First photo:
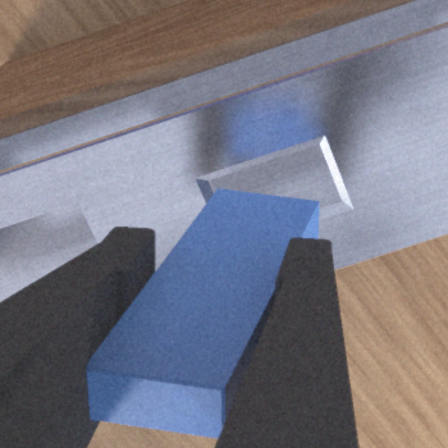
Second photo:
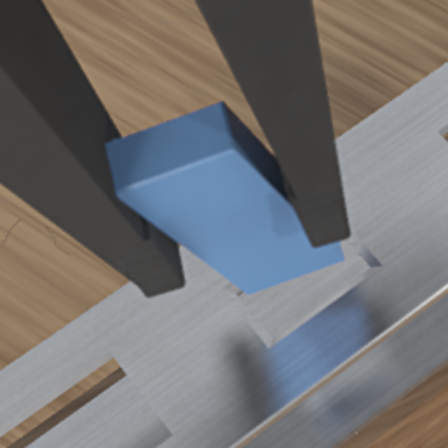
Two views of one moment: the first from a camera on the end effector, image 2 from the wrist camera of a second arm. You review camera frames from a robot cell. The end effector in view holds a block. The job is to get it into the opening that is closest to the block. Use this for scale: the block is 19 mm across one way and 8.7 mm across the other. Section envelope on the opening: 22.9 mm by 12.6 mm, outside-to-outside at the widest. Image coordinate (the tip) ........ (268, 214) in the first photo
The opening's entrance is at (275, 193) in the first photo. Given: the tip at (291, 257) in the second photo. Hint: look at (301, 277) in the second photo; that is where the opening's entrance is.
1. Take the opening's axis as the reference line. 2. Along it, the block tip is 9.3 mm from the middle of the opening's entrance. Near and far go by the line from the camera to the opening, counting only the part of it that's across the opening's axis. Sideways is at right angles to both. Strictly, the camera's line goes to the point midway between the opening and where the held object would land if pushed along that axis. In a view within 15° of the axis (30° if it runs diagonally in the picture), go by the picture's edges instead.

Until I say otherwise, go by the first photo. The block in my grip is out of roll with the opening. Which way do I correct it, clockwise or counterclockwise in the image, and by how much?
Counterclockwise, by 23°.
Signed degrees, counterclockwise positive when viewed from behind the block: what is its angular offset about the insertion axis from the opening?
-23
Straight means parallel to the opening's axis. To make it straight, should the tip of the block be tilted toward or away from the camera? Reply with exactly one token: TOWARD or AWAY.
AWAY
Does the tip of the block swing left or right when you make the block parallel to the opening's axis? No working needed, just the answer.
Left
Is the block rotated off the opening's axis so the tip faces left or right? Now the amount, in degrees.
Right, 8°
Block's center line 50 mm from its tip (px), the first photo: (162, 392)
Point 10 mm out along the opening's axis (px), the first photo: (268, 215)
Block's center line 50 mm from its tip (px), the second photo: (175, 153)
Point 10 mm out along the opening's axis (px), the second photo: (290, 254)
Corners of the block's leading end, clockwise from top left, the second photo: (240, 254), (332, 222), (343, 259), (250, 293)
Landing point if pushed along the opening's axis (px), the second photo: (301, 278)
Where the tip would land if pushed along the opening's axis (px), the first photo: (274, 194)
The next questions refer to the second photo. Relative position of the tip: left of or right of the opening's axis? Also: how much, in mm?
Left, 0.1 mm
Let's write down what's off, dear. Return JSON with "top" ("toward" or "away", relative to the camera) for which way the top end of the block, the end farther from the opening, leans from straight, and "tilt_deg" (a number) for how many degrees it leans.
{"top": "toward", "tilt_deg": 3}
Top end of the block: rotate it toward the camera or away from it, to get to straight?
Away
